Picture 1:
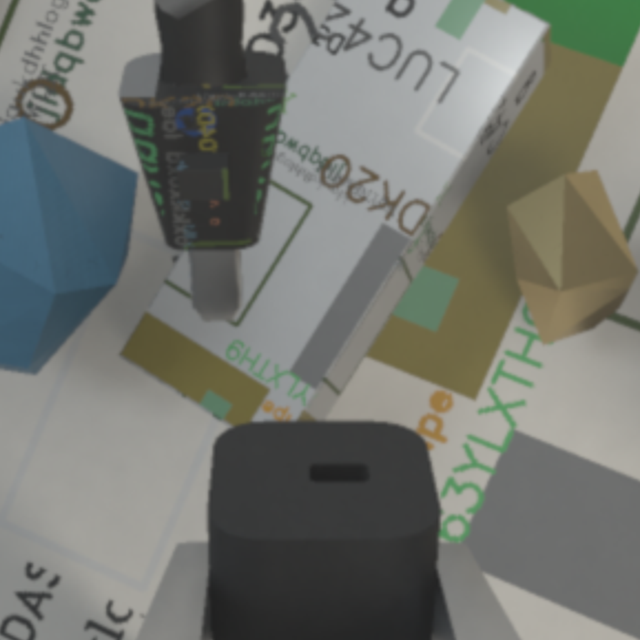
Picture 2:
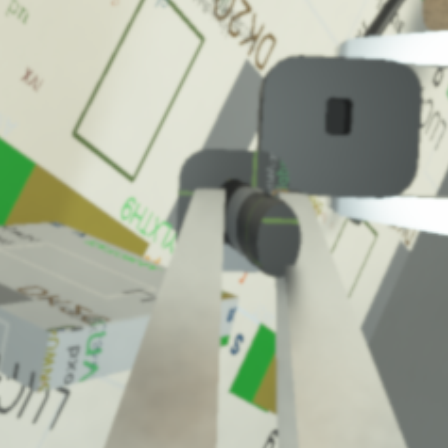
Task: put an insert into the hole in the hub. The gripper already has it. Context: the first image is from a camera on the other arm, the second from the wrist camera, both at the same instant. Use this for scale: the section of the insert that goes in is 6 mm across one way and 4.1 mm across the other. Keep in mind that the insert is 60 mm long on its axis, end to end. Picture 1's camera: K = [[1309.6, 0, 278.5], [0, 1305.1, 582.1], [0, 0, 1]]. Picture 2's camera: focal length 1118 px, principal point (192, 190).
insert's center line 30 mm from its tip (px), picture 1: (202, 64)
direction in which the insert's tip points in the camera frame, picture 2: [-0.14, -0.09, 0.99]
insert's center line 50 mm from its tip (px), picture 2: (262, 230)
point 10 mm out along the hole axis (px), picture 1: (341, 388)
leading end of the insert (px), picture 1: (218, 315)
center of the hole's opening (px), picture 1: (339, 472)
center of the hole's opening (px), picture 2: (338, 116)
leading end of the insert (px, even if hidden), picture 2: (203, 192)
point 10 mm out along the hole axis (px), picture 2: (345, 116)
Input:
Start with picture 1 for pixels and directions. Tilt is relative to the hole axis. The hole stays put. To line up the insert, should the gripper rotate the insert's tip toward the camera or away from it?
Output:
Rotate the tip 9° toward the camera.
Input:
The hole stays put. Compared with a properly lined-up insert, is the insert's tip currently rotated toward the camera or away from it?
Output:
The tip is rotated 9° away from the camera.
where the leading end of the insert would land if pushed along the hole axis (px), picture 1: (220, 387)
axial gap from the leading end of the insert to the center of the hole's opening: 9.4 mm
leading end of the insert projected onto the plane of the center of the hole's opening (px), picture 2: (204, 189)
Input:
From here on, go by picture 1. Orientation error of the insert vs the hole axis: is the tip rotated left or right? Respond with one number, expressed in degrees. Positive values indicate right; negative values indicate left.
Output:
1
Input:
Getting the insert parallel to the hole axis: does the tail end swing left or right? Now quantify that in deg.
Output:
right, 1°
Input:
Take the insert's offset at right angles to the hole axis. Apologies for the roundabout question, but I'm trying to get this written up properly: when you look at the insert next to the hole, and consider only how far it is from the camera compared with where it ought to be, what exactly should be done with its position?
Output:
Move it closer to the camera
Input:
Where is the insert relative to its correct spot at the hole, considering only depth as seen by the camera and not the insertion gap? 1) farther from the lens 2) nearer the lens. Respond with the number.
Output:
1
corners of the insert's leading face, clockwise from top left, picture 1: (202, 310), (235, 309), (234, 321), (202, 321)
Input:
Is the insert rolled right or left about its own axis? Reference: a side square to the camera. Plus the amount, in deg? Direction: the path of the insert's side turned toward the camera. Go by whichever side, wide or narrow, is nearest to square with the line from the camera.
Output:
left, 4°
